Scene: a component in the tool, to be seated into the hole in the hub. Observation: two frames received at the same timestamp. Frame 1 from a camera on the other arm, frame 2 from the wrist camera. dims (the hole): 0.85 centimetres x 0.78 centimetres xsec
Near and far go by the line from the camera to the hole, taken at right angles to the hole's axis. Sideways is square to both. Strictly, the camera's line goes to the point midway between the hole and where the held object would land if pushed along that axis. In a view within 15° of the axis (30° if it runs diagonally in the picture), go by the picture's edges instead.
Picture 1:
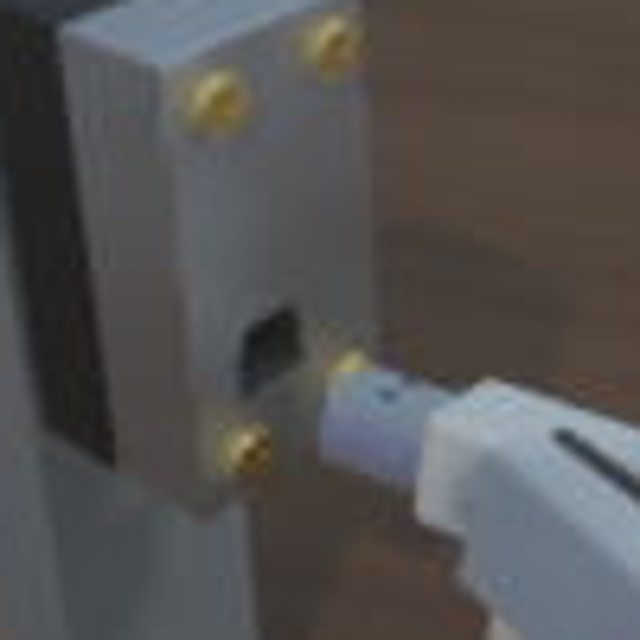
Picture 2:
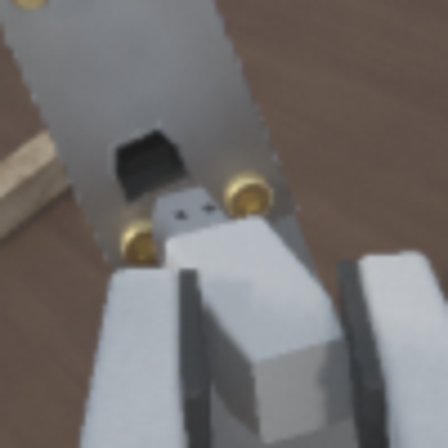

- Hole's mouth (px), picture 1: [270, 348]
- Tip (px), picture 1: [344, 407]
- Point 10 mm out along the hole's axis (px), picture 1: [345, 388]
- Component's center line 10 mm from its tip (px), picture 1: [433, 440]
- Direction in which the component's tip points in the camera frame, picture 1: [-0.85, -0.18, 0.50]
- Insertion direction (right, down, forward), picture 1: [-0.77, -0.25, 0.59]
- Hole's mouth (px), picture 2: [147, 163]
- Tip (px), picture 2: [182, 219]
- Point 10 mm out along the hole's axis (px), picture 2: [163, 204]
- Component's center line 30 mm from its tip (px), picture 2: [282, 358]
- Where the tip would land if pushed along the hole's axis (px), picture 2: [168, 184]
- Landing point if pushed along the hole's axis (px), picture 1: [282, 373]
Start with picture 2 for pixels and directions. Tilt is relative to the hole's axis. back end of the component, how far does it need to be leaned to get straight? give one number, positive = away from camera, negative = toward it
+2°
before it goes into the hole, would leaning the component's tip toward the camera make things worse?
no
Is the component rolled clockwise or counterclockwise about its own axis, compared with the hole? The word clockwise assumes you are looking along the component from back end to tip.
Clockwise
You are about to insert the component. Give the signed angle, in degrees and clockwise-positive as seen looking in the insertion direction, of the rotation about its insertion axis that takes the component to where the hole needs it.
-15°
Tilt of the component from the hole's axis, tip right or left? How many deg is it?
Left, 8°
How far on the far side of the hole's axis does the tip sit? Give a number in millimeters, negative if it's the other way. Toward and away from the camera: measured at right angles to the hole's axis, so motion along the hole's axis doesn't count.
3.7
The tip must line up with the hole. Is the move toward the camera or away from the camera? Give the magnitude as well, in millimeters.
Toward, 3.7 mm
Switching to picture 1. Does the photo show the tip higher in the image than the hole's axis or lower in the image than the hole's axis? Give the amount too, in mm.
Lower, 1.5 mm
